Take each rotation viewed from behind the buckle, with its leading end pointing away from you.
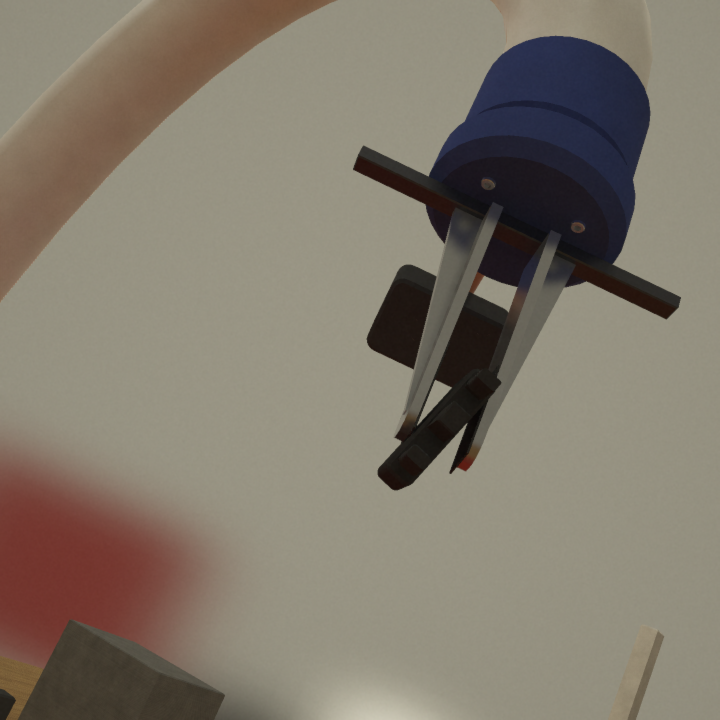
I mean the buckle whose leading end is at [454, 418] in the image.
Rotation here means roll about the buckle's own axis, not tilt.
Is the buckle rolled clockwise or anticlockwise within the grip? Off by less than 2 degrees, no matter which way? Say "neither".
anticlockwise
